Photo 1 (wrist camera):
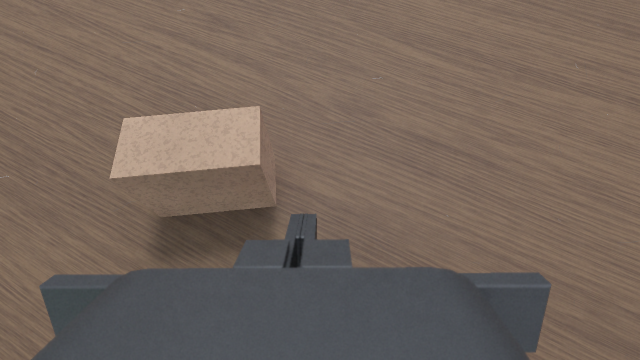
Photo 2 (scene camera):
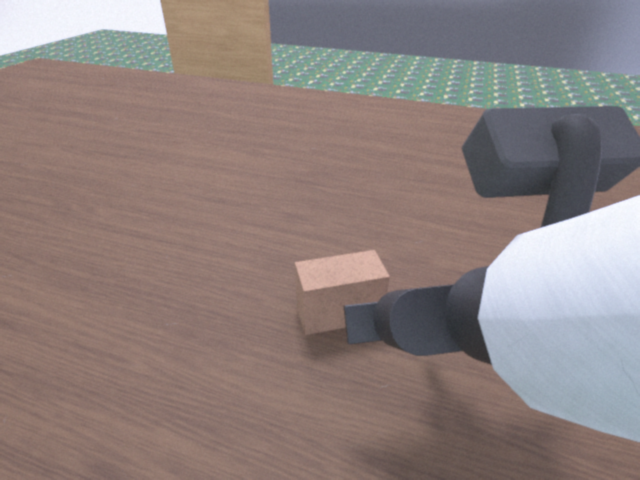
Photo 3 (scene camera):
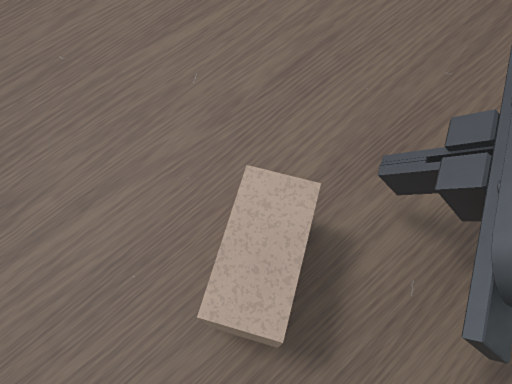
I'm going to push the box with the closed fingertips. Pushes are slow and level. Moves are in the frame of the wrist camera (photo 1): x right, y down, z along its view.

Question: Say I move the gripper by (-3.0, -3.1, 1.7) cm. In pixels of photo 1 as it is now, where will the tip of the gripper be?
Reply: (241, 158)

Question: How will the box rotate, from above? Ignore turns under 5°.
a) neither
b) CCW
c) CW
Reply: b

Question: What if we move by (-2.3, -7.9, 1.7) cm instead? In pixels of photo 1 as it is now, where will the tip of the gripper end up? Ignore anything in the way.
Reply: (256, 55)

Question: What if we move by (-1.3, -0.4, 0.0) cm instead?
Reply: (272, 221)
